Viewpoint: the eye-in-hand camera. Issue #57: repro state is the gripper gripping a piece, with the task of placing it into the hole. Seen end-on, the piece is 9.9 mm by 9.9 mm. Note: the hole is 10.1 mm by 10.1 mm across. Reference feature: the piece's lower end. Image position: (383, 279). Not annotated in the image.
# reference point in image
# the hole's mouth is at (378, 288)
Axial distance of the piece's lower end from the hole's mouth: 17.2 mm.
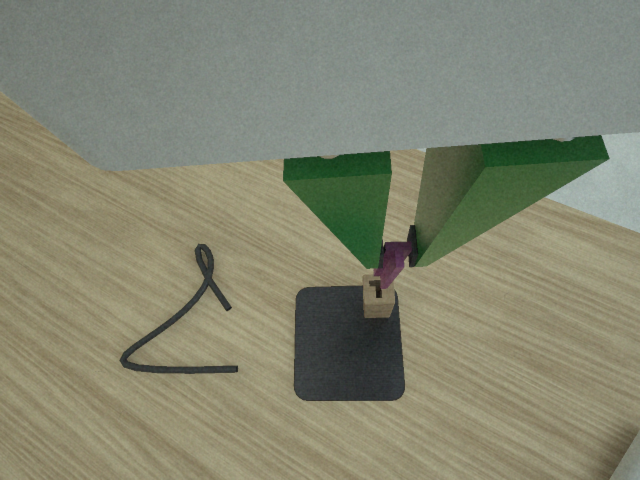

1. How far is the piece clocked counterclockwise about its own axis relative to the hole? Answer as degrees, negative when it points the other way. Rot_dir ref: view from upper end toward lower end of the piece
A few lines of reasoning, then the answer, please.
Across its lower end, its midline runs from (373, 279) to (393, 279)
Matched to the hole, that would run from (373, 279) to (393, 278)
So it's rolled about 0°
Final answer: 0

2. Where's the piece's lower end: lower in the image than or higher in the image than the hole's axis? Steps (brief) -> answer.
Lower end at (383, 279), hole at (378, 288)
Gap along the axis ≈ 17.2 mm
Pushed straight in, it lands at (381, 287)
Its miss has a component of 1.6 px toward the top of the picture
Scale that way ≈ 1.76 px/mm
Offset = 1.6 / 1.76 = 0.9 mm
Final answer: Higher

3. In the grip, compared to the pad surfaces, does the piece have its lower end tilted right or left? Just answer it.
Left

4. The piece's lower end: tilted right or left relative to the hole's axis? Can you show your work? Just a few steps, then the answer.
Lower end at (383, 279)
50 mm back along its center line: (397, 256)
If it were straight, that would be at (389, 245)
The difference has a component of 7.8 px right
At about 2.63 px/mm, that's 7.8 / 2.63 = 3.0 mm
Its upper end leans asin(3.0 / 50) = 3° that way, so its lower end points left
Final answer: Left

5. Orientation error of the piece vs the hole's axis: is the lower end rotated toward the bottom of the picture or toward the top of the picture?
Up

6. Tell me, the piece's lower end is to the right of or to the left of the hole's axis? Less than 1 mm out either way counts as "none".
Right

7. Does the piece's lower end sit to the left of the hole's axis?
No
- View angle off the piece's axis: 12°
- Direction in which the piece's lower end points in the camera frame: [0.05, 0.27, 0.96]
